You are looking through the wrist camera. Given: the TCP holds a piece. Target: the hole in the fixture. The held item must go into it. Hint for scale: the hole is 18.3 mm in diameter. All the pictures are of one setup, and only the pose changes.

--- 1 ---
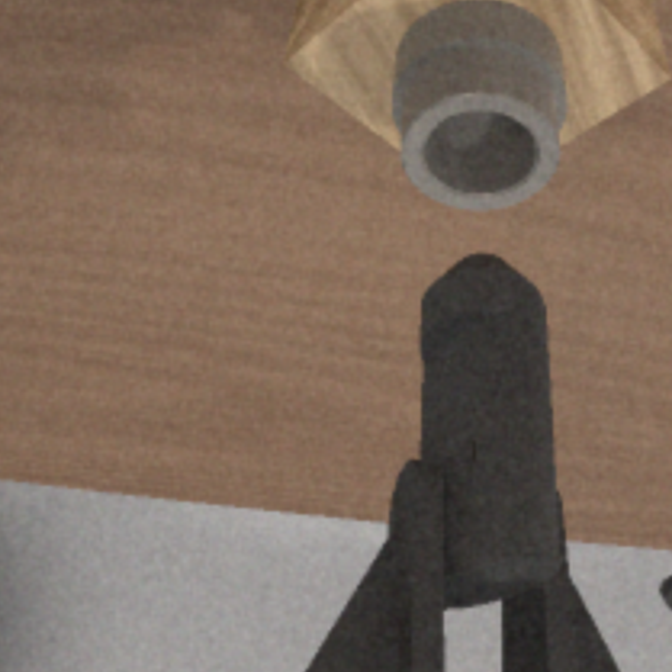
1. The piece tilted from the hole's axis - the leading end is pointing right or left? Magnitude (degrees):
0°
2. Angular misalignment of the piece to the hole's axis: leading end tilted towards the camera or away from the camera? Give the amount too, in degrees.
0°
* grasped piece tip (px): (481, 271)
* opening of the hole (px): (480, 155)

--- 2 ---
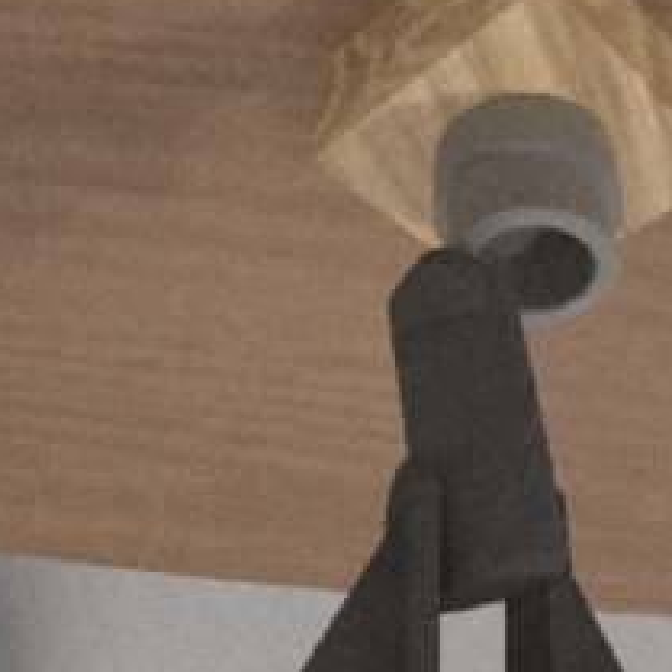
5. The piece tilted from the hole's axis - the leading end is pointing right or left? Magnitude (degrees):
left, 8°
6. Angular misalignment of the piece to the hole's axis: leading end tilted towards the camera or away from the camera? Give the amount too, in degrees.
towards, 4°
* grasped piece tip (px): (443, 264)
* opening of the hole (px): (532, 272)

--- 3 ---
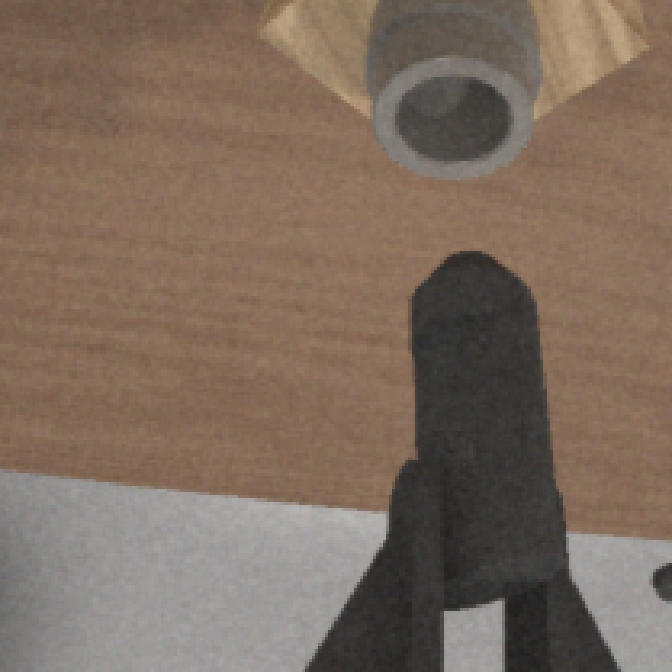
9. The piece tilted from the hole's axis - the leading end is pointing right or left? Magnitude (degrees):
left, 3°
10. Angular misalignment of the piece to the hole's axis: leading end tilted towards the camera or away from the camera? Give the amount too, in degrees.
towards, 1°
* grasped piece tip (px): (469, 268)
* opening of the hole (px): (452, 122)

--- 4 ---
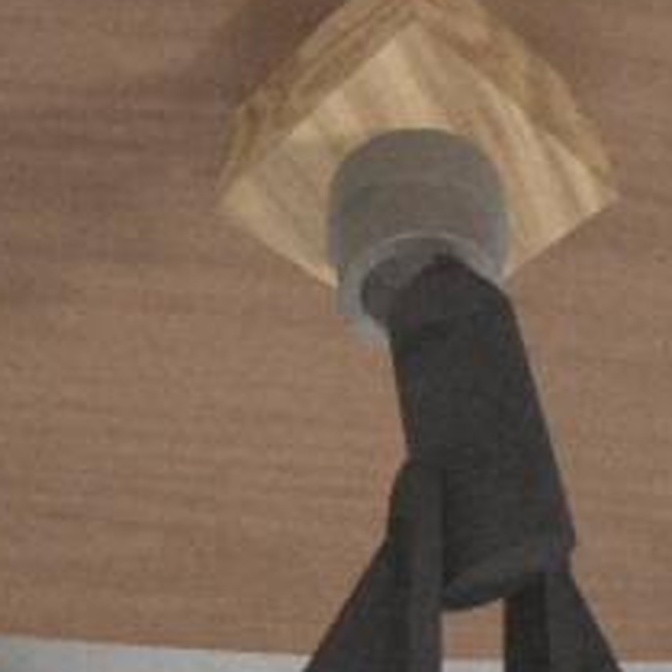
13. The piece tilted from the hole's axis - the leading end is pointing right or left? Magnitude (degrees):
left, 6°
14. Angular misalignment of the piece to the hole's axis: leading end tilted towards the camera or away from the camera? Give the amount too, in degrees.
towards, 2°
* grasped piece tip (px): (439, 281)
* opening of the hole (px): (421, 298)

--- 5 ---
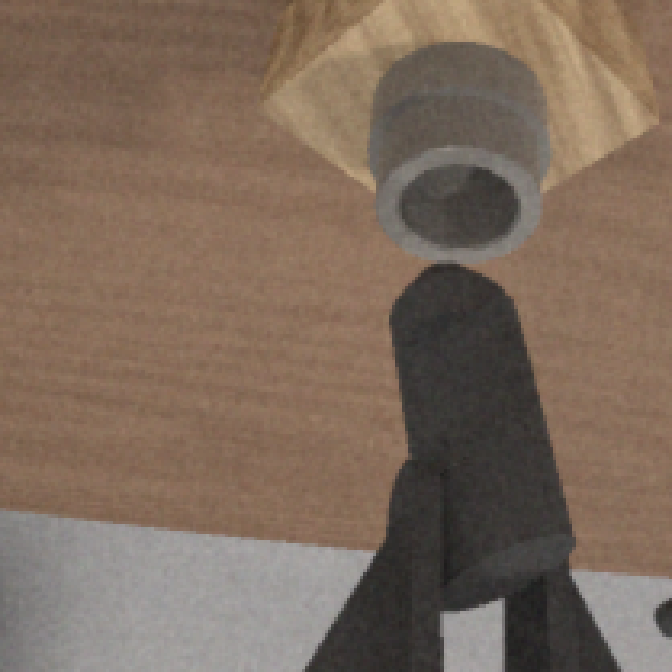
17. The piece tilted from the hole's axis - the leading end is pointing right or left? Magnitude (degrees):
left, 9°
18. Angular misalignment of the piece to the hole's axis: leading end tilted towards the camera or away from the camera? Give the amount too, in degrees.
away, 4°
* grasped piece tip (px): (443, 281)
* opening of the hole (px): (458, 210)

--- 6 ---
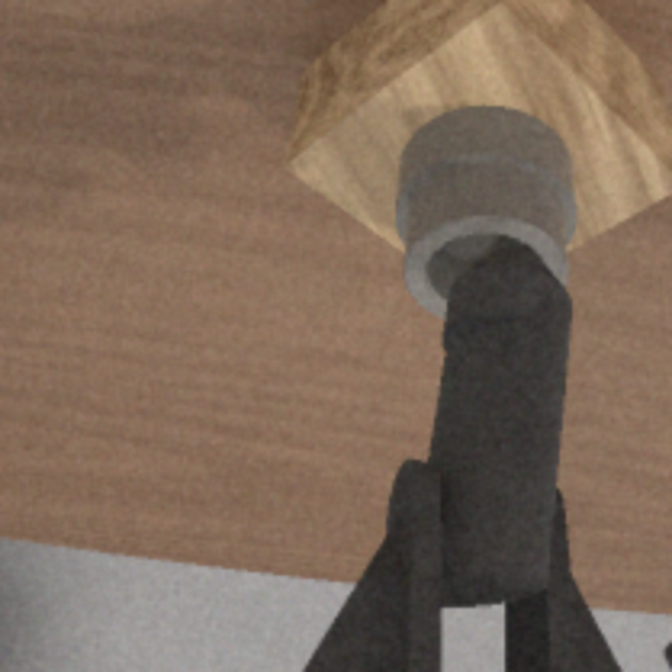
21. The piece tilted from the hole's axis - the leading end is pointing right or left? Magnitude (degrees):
right, 7°
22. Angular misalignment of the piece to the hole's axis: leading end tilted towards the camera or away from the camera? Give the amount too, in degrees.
towards, 6°
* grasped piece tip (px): (515, 264)
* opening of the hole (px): (485, 276)

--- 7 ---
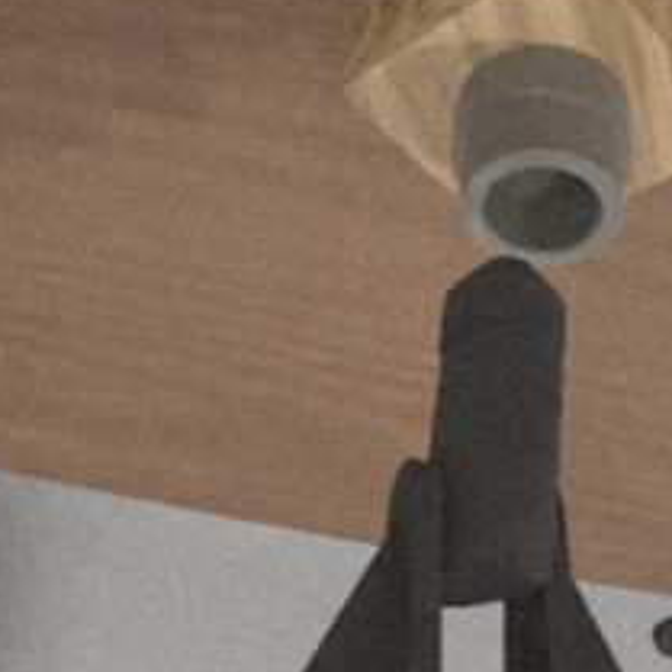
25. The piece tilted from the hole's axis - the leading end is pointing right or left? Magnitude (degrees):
right, 2°
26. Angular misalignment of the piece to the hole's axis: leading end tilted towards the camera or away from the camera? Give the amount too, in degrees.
0°
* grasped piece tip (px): (508, 274)
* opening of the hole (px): (541, 213)

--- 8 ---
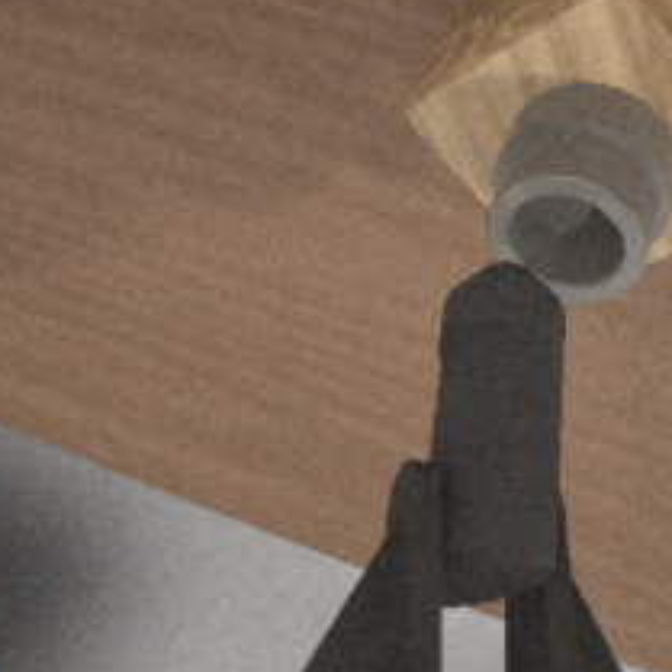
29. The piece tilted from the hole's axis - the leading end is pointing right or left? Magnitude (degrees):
left, 11°
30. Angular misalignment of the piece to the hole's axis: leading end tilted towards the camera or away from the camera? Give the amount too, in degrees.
towards, 1°
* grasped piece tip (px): (507, 280)
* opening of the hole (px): (564, 244)
